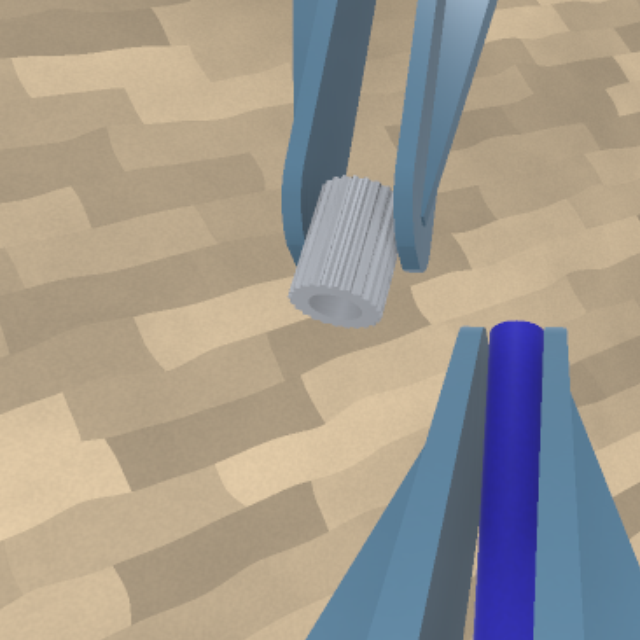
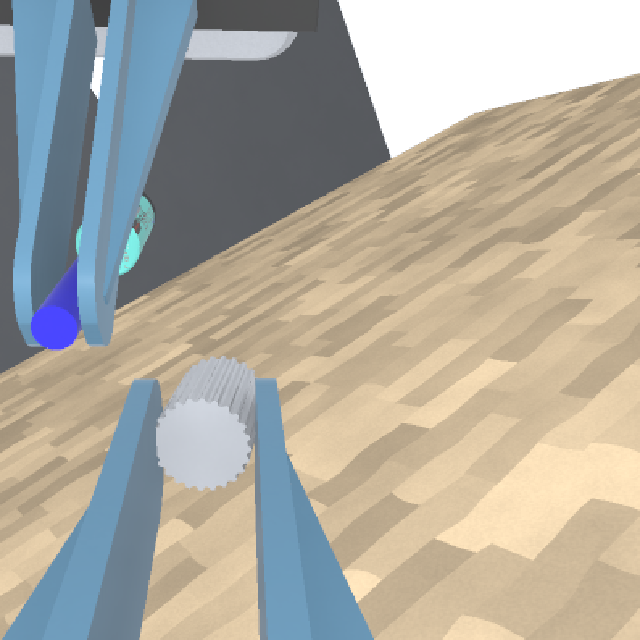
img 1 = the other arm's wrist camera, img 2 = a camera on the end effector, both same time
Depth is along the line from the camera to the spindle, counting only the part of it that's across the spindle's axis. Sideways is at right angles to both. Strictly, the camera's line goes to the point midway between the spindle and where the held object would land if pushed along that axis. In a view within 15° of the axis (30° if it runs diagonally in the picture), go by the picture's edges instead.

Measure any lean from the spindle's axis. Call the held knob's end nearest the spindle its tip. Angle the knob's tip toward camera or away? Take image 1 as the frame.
toward
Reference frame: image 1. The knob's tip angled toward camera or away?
away
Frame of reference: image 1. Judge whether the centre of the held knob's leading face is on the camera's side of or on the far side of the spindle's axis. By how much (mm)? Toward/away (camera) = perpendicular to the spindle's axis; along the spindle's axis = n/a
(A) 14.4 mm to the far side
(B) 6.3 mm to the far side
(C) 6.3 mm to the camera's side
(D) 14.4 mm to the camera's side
A
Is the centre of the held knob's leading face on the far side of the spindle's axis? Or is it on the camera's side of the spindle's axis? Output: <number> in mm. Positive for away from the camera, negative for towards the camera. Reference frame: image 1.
+14.4
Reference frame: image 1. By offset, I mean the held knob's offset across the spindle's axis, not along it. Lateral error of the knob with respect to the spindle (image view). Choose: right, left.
Left
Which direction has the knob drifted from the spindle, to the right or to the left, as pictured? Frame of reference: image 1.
It has drifted to the left.
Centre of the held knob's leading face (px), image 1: [335, 307]
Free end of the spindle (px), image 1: [517, 334]
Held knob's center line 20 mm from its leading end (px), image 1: [363, 208]
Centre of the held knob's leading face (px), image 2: [222, 396]
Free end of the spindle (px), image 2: [54, 328]
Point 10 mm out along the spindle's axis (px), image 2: [41, 348]
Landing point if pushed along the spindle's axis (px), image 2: [223, 374]
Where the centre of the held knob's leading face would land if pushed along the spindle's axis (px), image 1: [326, 362]
